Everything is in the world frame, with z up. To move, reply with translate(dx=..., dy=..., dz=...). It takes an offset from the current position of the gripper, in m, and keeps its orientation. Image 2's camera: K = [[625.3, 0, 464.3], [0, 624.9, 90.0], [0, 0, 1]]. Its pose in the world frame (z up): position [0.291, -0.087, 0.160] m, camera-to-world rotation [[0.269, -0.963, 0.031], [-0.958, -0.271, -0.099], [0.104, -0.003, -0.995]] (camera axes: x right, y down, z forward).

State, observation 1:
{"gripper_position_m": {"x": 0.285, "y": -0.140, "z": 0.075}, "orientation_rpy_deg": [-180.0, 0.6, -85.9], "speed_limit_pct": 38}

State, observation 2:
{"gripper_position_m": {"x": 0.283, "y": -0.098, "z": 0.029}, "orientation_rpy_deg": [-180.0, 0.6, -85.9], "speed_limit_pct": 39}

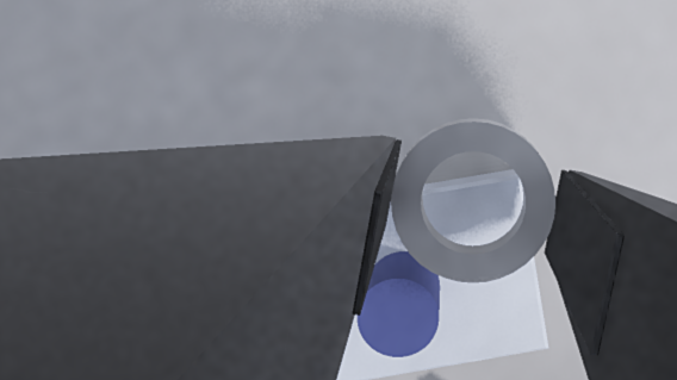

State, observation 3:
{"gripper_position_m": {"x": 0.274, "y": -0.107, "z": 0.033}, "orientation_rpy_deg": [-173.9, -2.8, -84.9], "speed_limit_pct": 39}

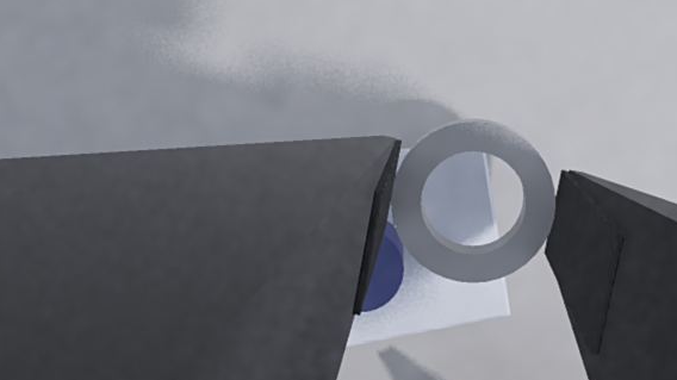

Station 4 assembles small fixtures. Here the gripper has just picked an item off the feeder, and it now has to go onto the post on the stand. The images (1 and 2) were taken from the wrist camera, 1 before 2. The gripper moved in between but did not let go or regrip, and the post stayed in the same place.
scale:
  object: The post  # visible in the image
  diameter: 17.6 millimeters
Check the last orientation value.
[-173.9, -2.8, -84.9]
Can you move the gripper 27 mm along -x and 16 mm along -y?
translate(dx=-0.027, dy=-0.016, dz=0.000)
